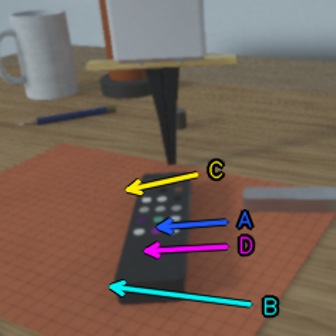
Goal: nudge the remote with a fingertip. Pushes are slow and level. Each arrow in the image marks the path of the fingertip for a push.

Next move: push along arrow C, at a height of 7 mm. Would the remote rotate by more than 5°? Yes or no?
Yes
